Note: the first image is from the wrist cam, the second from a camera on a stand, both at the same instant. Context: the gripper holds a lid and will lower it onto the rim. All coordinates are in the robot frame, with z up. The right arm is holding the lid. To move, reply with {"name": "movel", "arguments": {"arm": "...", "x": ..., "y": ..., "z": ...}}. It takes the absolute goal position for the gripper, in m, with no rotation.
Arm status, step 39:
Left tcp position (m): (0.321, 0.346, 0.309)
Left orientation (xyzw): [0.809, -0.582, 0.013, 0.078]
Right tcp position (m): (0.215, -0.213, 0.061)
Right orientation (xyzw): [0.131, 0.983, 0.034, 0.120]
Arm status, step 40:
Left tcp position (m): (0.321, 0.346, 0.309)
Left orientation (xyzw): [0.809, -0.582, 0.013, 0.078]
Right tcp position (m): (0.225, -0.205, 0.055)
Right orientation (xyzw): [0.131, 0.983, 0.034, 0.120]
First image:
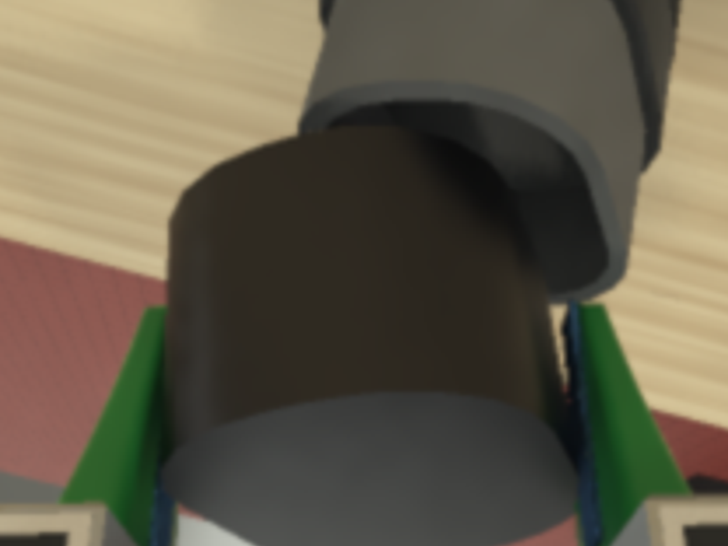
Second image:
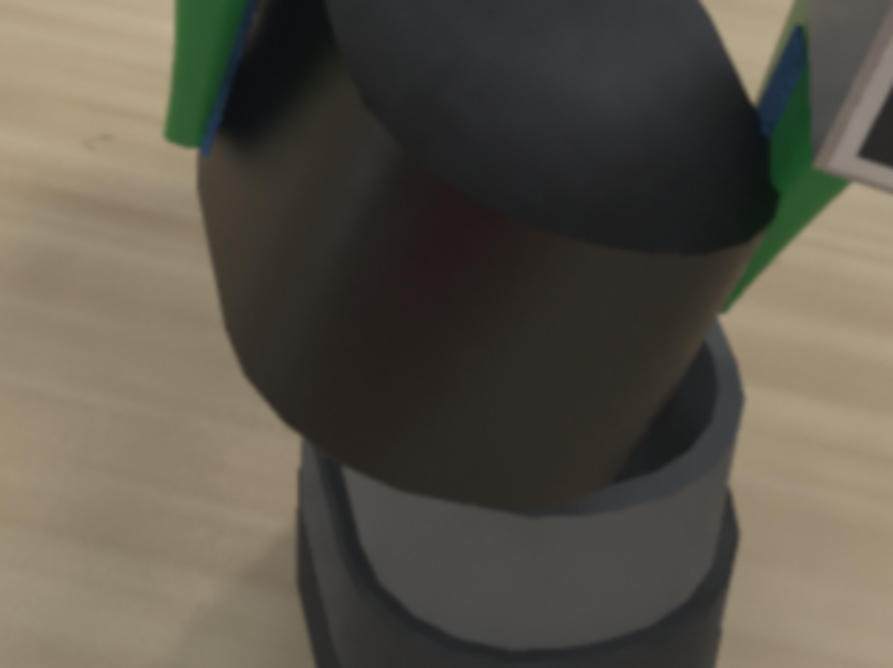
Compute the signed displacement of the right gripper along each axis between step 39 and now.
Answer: (0.010, 0.008, -0.006)
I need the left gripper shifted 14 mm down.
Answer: {"name": "movel", "arguments": {"arm": "left", "x": 0.321, "y": 0.346, "z": 0.295}}
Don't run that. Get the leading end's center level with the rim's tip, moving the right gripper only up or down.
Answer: {"name": "movel", "arguments": {"arm": "right", "x": 0.225, "y": -0.205, "z": 0.048}}
